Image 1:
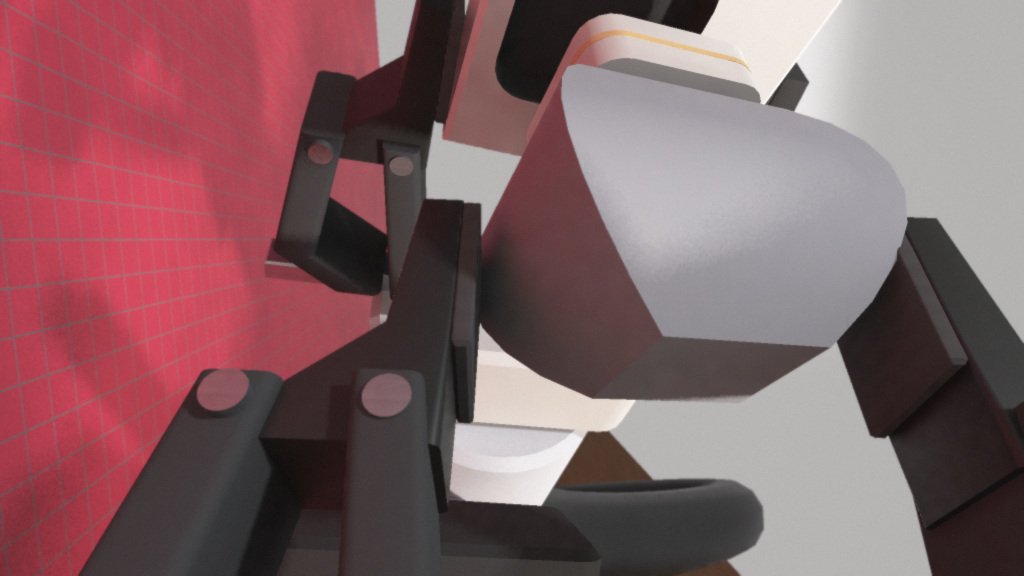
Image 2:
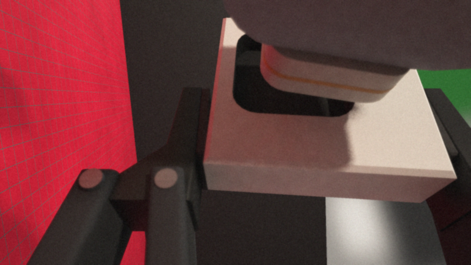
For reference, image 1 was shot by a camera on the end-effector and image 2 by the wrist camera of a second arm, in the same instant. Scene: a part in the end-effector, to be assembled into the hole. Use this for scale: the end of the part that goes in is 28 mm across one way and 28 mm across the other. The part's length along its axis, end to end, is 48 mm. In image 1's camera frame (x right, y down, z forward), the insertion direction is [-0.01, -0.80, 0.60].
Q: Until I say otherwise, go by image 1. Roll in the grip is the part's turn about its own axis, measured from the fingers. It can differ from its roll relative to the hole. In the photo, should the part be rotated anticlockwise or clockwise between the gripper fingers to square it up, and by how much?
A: It should be rotated 18° anticlockwise between the fingers.
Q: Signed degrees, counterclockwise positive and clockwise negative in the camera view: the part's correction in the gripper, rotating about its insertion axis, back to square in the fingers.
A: 18°
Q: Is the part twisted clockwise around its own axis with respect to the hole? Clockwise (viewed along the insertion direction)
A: yes
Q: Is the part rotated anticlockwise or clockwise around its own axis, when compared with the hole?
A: clockwise
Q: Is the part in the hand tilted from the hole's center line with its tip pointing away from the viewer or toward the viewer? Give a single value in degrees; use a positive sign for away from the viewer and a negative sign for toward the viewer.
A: -7
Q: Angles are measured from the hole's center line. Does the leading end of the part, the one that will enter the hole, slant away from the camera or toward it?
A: toward
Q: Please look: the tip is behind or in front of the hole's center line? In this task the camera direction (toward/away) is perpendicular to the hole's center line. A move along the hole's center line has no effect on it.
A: behind
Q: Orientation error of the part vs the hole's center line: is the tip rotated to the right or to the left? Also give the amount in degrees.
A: left, 3 deg
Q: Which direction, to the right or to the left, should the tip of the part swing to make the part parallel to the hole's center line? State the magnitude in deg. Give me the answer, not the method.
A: right, 3 deg
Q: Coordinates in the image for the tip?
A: [628, 97]
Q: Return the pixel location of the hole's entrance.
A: [602, 36]
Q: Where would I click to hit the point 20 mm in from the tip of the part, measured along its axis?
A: [656, 195]
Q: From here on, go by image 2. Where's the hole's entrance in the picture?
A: [291, 69]
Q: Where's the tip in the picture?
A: [320, 51]
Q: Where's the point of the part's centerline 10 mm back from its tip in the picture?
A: [338, 16]
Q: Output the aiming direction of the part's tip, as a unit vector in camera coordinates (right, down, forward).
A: [-0.11, 0.48, 0.87]
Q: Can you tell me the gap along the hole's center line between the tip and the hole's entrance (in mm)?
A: 9.5 mm
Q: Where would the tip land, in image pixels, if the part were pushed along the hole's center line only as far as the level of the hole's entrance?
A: [311, 79]
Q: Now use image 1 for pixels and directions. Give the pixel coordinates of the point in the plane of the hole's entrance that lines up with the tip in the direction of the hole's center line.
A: [621, 61]
